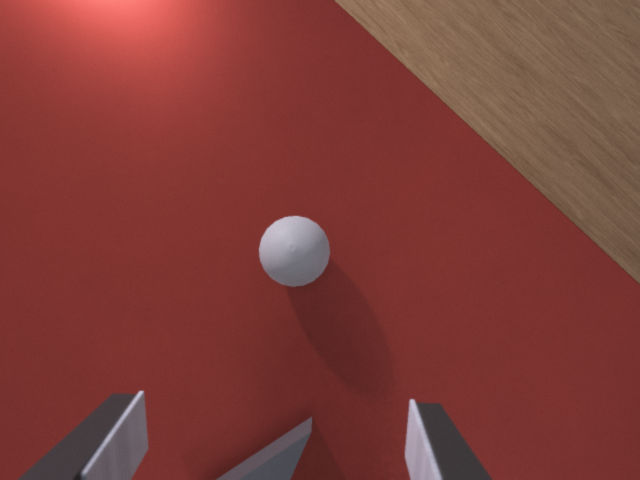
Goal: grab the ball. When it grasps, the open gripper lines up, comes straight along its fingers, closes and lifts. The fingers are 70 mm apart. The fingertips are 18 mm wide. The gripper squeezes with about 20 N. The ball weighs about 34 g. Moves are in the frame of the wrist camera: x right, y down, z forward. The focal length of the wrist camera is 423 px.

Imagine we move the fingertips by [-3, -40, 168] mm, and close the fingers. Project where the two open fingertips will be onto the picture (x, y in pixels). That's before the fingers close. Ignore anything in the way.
[245, 251] and [350, 255]

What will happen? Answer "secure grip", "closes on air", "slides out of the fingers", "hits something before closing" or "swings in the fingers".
secure grip
